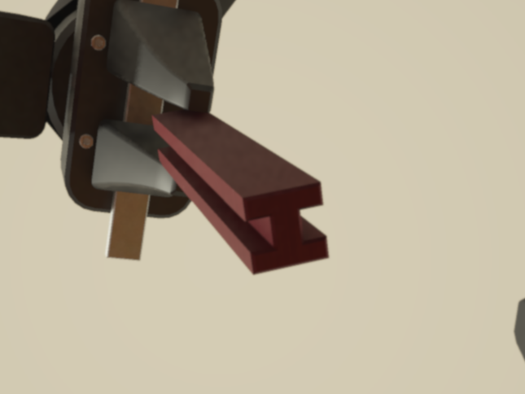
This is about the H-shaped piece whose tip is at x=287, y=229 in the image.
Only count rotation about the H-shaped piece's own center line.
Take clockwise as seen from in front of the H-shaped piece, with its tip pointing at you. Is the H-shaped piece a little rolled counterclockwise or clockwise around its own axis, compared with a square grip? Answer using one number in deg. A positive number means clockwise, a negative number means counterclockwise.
-18
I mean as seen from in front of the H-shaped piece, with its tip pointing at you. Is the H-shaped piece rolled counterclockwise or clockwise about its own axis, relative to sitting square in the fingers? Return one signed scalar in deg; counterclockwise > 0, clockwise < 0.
18
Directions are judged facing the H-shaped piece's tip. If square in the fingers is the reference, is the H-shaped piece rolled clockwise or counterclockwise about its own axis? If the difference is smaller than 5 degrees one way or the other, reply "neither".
counterclockwise
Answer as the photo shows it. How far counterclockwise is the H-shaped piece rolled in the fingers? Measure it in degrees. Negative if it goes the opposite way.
18
